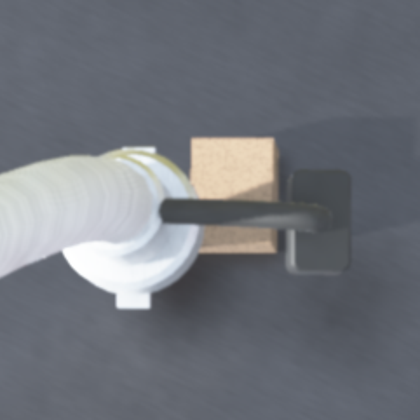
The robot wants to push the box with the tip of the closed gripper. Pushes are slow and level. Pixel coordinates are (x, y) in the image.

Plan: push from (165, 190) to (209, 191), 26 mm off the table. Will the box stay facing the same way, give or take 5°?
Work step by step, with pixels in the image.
In the image, it goes mostly right.
The center of mass is at (234, 196).
The push's line passes through the center of mass.
Pushing right, through the center of mass, slides it with almost no turn.
Answer: Yes.
